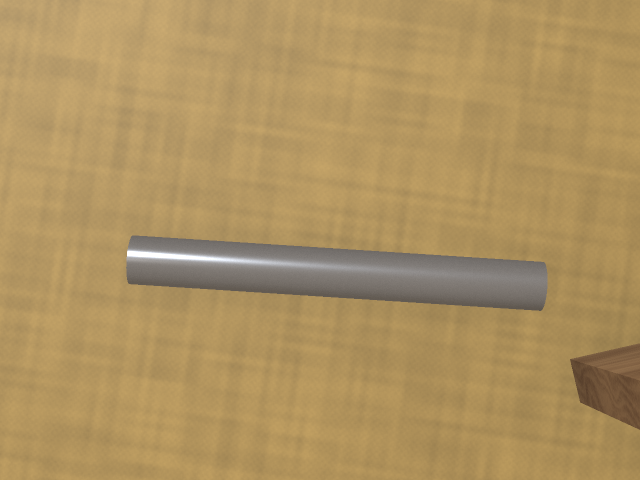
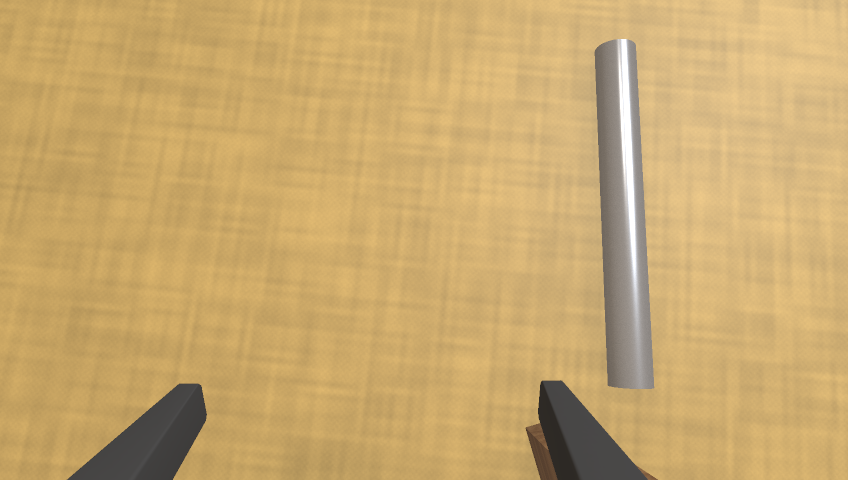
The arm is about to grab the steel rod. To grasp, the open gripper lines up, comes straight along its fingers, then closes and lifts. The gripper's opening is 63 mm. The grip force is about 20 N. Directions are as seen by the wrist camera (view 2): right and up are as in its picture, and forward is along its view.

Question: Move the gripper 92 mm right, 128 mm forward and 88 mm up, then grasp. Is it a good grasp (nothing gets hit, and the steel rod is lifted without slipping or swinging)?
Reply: Yes.
